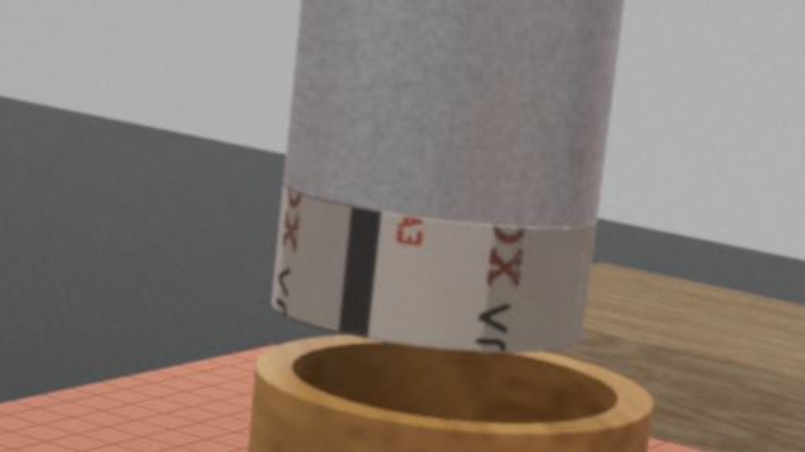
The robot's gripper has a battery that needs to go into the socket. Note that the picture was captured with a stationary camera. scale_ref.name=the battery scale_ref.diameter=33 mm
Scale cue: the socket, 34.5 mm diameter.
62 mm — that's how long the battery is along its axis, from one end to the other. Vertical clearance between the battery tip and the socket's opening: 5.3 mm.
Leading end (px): (427, 322)
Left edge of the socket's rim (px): (292, 363)
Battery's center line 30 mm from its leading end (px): (459, 38)
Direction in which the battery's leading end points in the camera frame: [-0.13, 0.97, 0.20]
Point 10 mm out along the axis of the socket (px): (465, 287)
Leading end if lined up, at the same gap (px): (461, 331)
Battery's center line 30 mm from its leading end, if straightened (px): (455, 38)
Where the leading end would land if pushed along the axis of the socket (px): (422, 370)
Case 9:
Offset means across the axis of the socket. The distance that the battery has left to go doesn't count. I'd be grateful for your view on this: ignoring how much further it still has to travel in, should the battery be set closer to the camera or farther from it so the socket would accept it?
closer
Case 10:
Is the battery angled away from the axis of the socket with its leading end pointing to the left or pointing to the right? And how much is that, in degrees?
Left, 0.7°
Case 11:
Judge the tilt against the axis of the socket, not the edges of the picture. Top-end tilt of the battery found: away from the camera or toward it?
The top end is tilted 2.3° away from the camera.
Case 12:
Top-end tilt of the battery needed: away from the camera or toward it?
The top end needs tilting 2.3° toward the camera.
